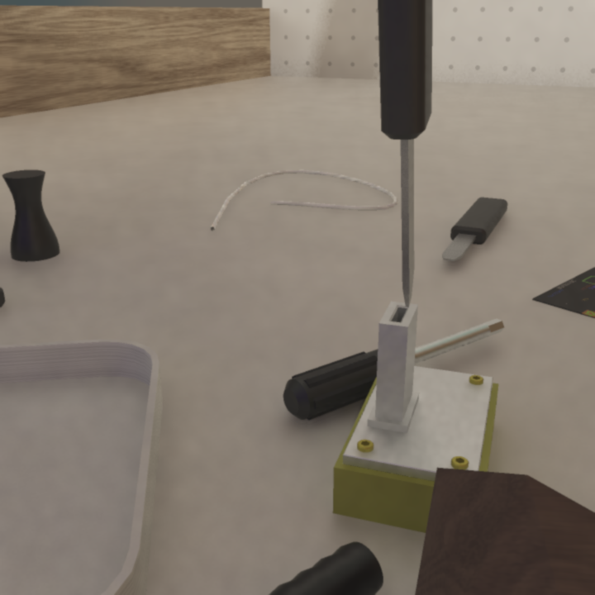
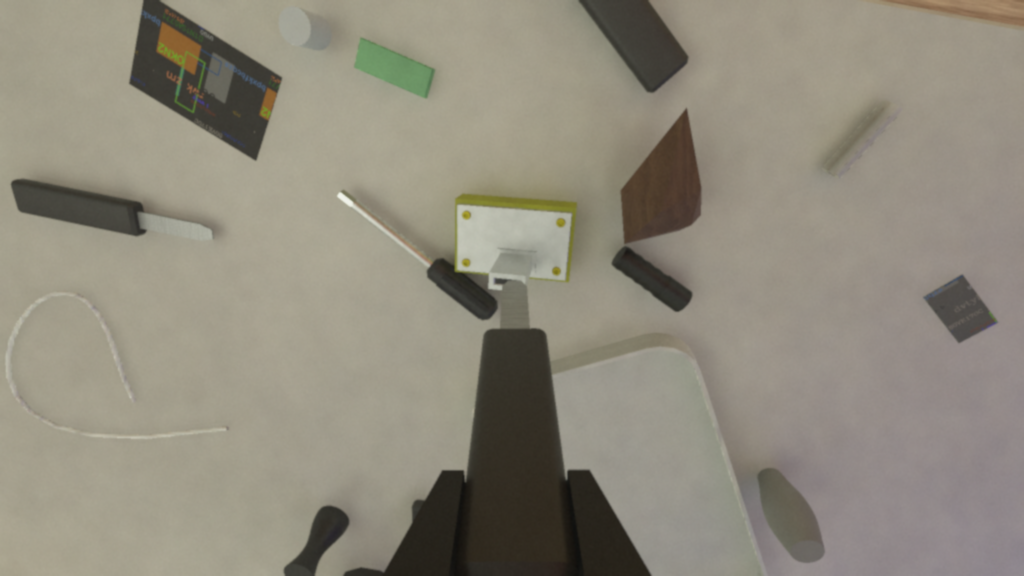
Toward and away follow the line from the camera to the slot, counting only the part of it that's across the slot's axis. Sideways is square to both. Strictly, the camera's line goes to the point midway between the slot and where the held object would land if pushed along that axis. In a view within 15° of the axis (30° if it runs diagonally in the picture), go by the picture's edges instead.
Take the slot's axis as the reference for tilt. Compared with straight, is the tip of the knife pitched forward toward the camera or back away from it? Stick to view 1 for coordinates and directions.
The tip is pitched back away from the camera.
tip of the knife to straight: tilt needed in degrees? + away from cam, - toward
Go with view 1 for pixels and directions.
-8.1°
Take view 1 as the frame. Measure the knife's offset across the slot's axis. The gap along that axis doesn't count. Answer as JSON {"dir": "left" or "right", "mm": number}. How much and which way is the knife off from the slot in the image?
{"dir": "right", "mm": 3}
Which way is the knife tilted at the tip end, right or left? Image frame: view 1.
Right
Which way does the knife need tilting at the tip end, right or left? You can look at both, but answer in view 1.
Left
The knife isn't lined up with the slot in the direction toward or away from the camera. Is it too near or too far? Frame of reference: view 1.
Too near
